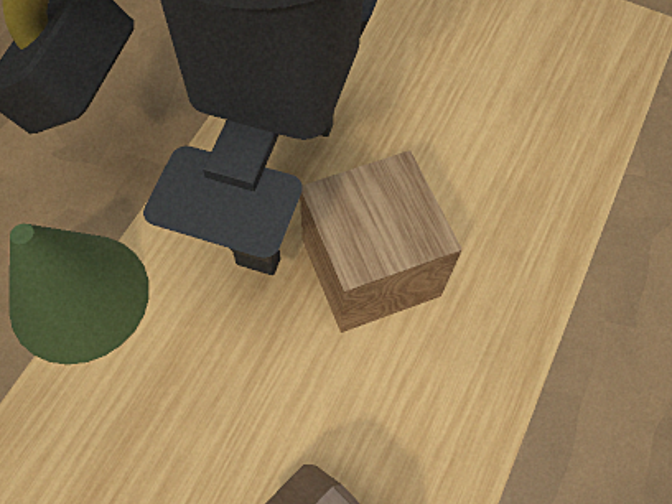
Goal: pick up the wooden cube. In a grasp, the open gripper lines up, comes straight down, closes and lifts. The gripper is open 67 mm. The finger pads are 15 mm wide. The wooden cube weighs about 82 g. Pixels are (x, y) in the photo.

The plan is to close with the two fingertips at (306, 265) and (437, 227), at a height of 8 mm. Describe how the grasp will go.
It's held firmly, and lifts cleanly.
